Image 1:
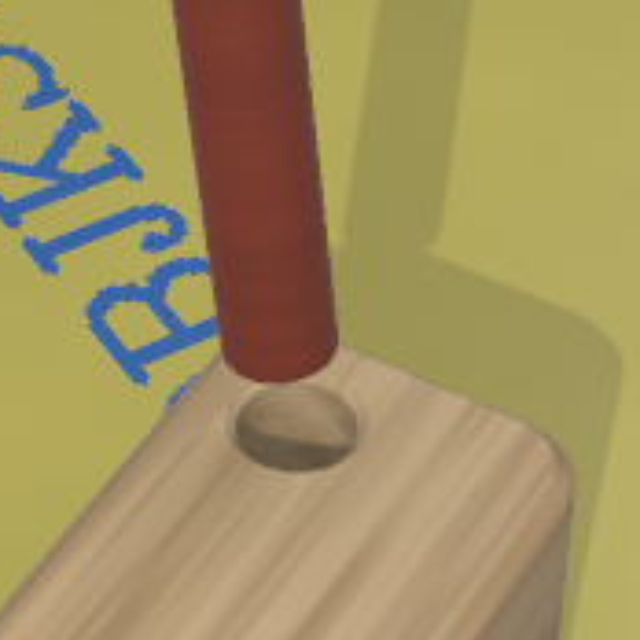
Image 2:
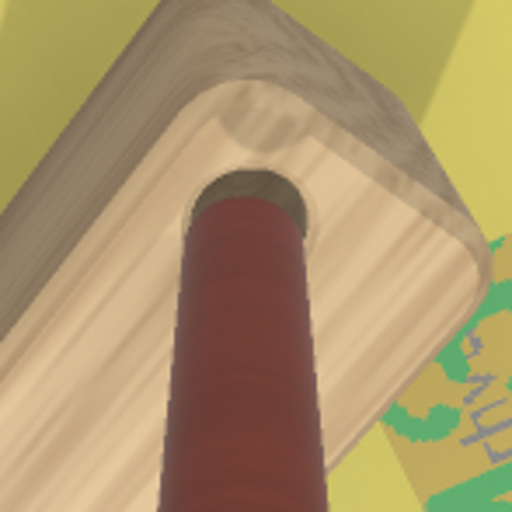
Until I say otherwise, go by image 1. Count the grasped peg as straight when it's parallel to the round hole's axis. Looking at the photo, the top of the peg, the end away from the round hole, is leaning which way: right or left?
left
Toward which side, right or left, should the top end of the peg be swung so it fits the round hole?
right
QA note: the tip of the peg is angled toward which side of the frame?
Right
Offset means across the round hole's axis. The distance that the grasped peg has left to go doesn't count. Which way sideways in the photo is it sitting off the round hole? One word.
left
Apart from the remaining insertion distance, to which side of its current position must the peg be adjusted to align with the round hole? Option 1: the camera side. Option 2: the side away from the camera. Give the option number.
1
